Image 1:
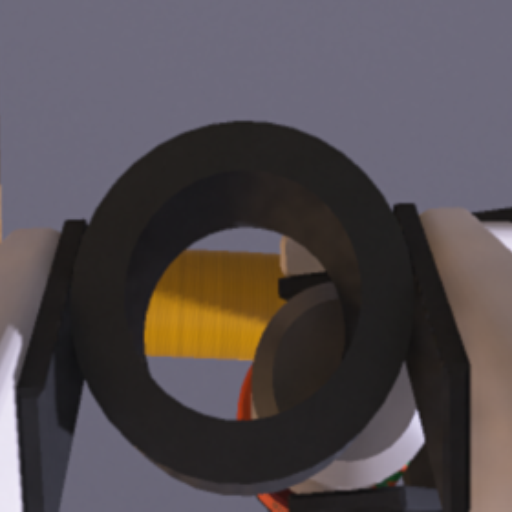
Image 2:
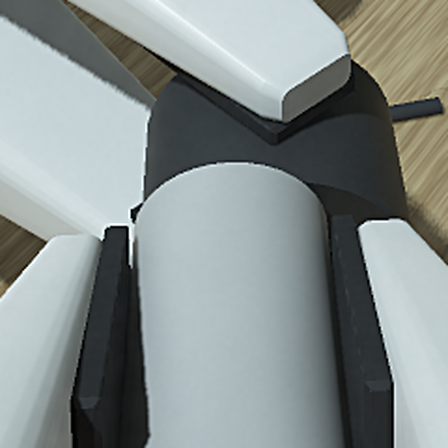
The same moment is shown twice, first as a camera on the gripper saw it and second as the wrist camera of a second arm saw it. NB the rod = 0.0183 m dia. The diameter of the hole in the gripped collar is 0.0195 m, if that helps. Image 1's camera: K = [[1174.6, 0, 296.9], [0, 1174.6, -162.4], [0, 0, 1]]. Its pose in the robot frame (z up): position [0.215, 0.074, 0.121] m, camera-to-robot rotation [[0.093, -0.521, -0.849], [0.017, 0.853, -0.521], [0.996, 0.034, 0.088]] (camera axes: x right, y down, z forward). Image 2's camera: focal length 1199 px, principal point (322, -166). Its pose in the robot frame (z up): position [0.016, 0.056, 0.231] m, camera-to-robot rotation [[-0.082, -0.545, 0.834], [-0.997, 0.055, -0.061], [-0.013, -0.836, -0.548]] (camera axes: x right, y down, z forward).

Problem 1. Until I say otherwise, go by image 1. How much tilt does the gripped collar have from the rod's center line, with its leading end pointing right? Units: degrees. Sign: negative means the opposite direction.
0
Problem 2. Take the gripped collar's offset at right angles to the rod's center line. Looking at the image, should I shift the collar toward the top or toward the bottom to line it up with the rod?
Shift it toward the bottom of the image.
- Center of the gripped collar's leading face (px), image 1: (245, 330)
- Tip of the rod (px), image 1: (346, 377)
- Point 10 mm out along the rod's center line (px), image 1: (354, 362)
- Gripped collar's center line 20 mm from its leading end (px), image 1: (243, 290)
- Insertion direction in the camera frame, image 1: [-0.03, 0.52, 0.85]
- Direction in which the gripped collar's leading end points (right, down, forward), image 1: [-0.03, 0.52, 0.85]
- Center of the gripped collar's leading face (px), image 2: (279, 281)
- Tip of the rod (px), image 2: (230, 217)
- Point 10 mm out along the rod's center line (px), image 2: (229, 142)
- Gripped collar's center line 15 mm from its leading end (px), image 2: (272, 172)
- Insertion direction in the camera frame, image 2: [0.08, 0.49, -0.87]
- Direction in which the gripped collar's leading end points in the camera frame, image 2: [0.08, 0.49, -0.87]
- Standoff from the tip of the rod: 0 mm
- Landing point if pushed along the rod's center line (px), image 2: (279, 283)
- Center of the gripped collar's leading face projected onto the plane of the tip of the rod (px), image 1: (245, 330)
